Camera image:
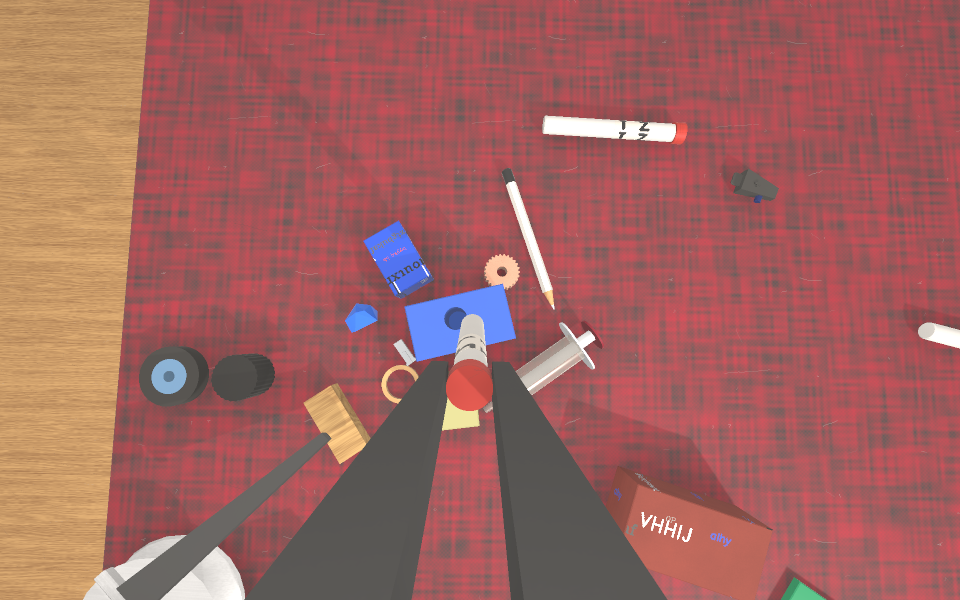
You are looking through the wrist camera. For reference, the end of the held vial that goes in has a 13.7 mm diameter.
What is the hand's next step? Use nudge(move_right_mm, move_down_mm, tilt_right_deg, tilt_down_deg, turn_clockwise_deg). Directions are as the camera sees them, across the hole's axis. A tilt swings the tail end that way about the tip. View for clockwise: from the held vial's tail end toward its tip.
nudge(-11.5, -5.1, 0, -13, 0)
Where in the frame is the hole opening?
[455, 318]
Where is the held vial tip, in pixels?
[472, 324]
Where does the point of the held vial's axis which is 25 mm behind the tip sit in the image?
[472, 333]
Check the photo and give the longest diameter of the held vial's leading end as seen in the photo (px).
20
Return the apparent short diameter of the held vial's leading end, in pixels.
20
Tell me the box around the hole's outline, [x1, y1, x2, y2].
[444, 307, 467, 329]
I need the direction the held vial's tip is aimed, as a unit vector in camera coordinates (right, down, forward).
[-0.01, -0.14, 0.99]
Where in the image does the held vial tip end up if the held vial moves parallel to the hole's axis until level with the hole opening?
[472, 326]
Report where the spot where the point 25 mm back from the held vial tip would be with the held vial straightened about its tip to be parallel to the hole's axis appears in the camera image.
[472, 323]
